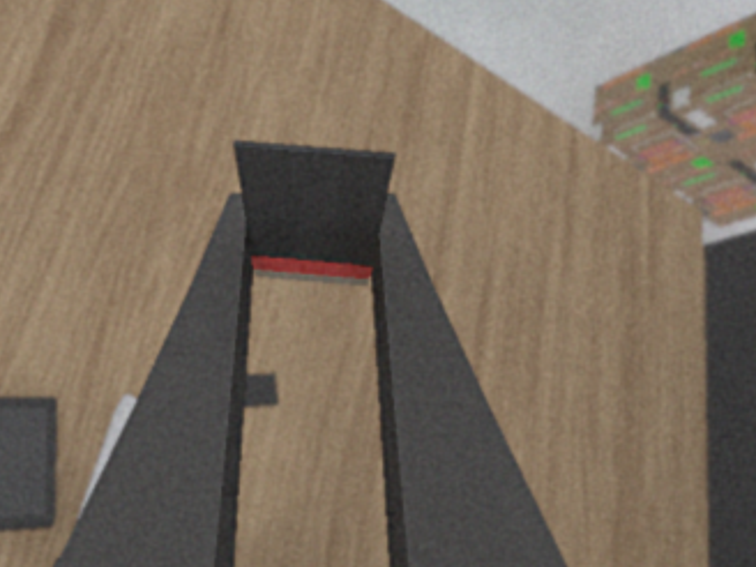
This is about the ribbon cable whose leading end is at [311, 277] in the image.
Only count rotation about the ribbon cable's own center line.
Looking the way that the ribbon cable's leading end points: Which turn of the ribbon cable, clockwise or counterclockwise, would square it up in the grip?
Counterclockwise
